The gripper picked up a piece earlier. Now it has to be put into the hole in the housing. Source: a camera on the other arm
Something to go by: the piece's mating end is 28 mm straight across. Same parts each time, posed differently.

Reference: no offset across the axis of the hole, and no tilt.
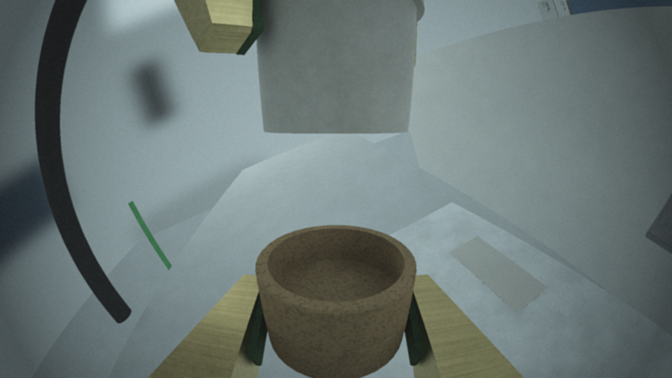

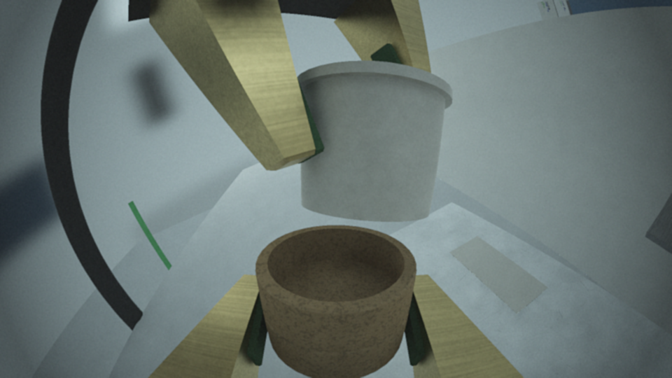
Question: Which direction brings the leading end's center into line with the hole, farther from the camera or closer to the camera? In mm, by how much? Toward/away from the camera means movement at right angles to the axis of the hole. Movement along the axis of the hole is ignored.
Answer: 2.5 mm closer

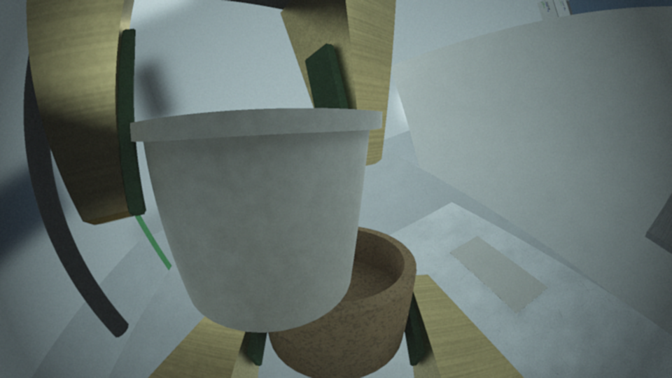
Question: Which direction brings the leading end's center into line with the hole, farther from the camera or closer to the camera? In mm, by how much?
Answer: 13.6 mm farther

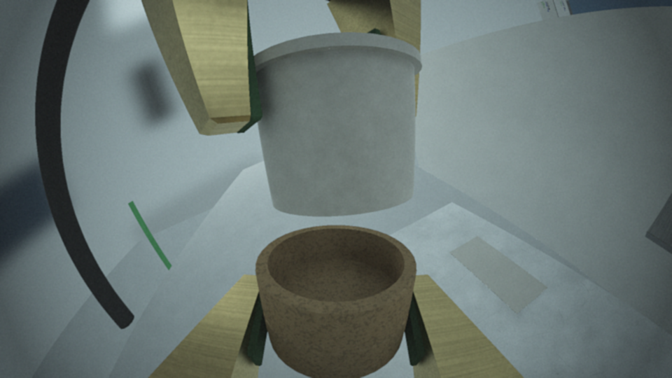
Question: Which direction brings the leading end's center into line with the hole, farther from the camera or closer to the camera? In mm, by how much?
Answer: 1.5 mm farther

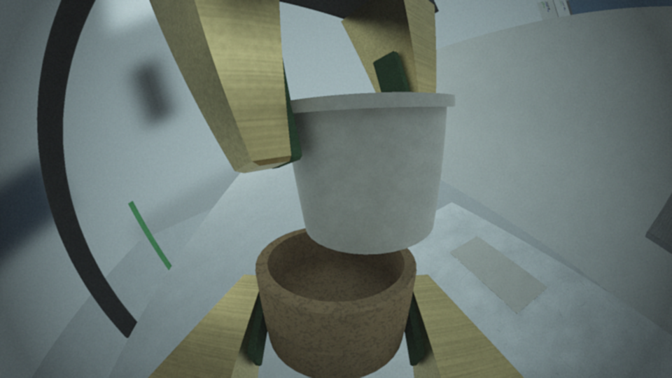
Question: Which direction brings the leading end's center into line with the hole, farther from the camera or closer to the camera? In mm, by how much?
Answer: 1.3 mm closer

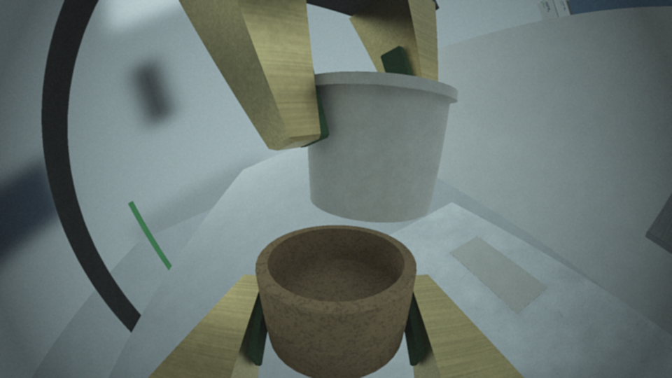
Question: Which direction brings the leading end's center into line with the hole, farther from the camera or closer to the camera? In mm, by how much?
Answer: 6.5 mm closer

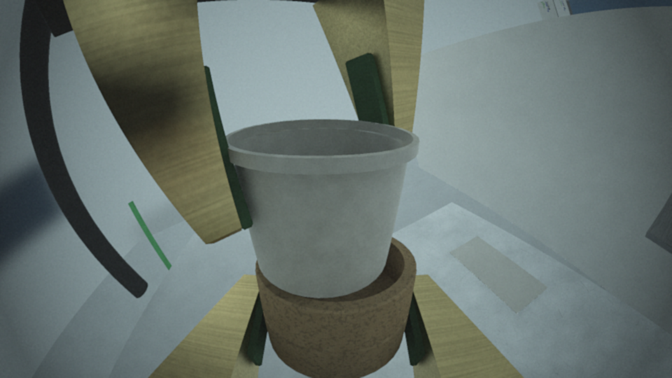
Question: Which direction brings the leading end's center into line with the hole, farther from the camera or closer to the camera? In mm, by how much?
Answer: 1.7 mm farther

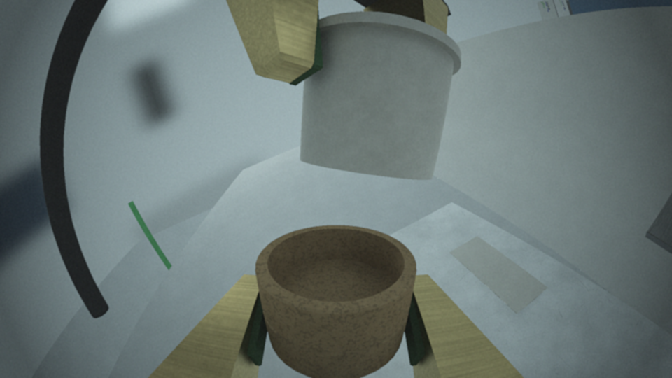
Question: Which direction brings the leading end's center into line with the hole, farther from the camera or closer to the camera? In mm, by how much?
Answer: 2.7 mm closer
